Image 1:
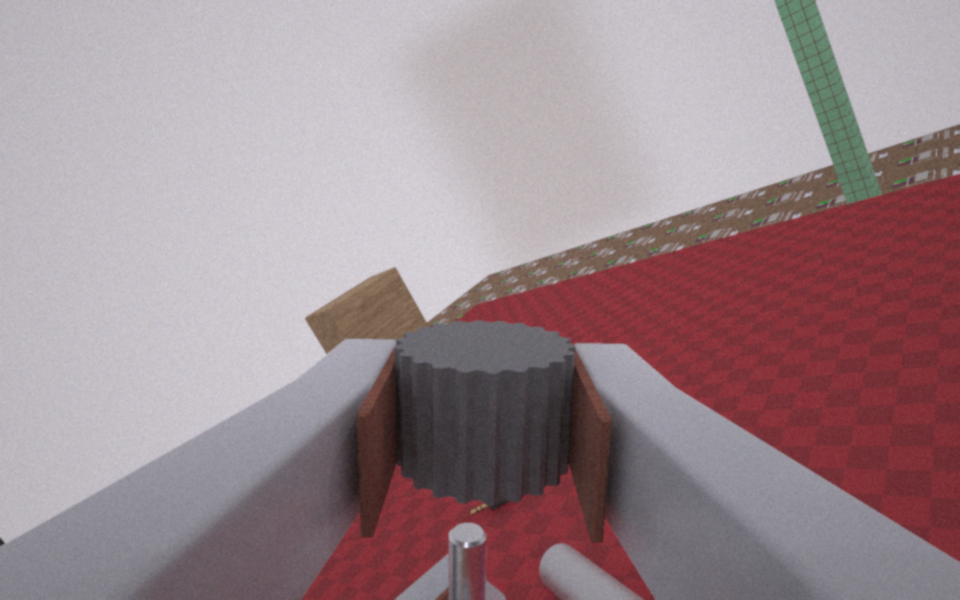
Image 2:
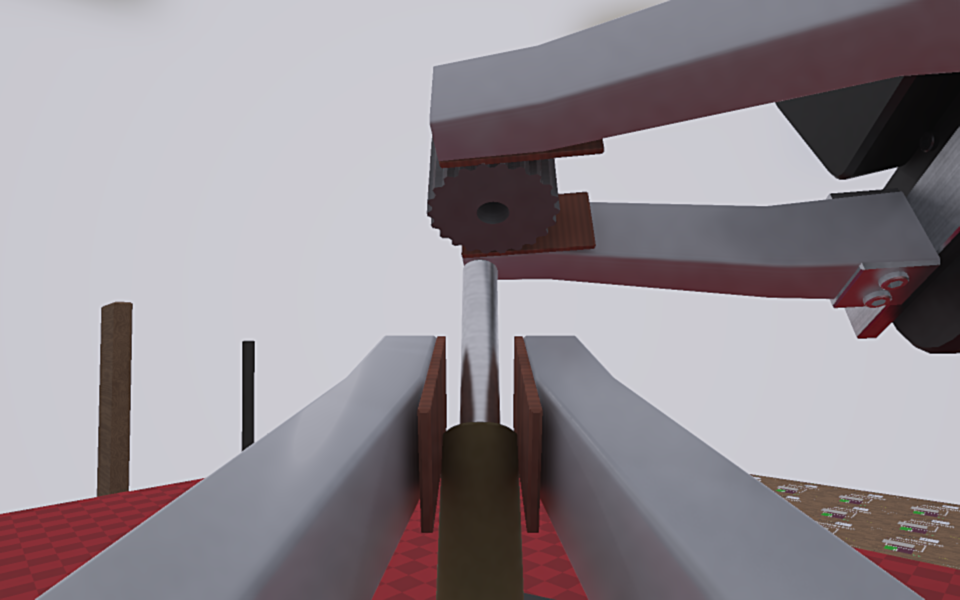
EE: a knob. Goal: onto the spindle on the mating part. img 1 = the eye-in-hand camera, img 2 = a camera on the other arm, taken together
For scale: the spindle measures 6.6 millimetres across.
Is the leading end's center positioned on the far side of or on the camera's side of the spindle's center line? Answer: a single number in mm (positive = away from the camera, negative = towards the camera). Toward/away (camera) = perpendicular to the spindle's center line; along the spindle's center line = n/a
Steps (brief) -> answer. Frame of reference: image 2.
Image 2: leading end at (493, 213), spindle at (479, 268)
Image 1: leading end at (482, 456), spindle at (467, 532)
Let g be the gap along the axis, d the offset away from image 2's camera, and s the offset to the right in image 2
s ≈ 2.7 mm
In image 2 it looks 11.5 mm out along the axis: 0.81 g - 0.59 d + 0.01 s = 11.5
In image 1 it looks 2.3 mm across the axis (right is positive): 1.0 d + 0.07 s = 2.3
Solving: g = 15.7 mm, d = 2.1 mm
=> 2.1
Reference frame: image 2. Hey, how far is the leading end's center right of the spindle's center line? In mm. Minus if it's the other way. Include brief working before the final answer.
Leading end at (493, 213), spindle at (479, 268)
Gap along the axis ≈ 15.7 mm
Pushed straight on, it lands at (494, 274)
Its miss has a component of 14.0 px right
Scale that way ≈ 5.21 px/mm
Offset = 14.0 / 5.21 = 2.7 mm
=> 2.7
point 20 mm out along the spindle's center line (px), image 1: (469, 424)
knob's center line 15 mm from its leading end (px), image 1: (484, 368)
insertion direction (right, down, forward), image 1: [-0.02, 0.98, 0.21]
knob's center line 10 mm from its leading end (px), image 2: (492, 178)
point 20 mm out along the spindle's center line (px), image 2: (479, 191)
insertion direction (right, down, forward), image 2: [0.00, 0.84, -0.54]
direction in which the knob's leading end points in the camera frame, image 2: [0.00, 0.84, -0.54]
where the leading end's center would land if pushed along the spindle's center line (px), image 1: (481, 541)
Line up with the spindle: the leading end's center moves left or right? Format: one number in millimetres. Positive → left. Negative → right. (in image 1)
2.3
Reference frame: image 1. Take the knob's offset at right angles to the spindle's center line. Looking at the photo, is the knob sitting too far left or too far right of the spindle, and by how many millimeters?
Too far right, 2.3 mm
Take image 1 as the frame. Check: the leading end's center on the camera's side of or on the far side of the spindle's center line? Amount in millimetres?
camera's side, 2.5 mm
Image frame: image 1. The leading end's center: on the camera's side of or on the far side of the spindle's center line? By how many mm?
camera's side, 2.5 mm
